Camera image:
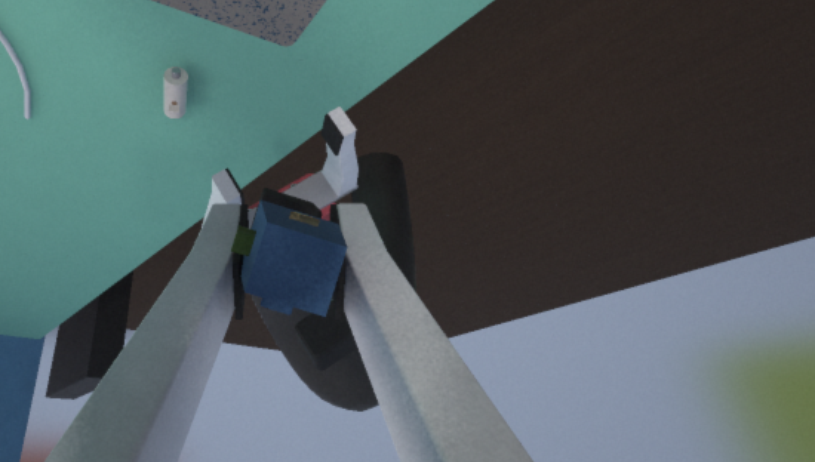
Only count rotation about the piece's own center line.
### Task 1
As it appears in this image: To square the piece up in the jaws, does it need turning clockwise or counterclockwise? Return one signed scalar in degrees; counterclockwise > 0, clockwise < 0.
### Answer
18
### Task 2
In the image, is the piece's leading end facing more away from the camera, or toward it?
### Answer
Away
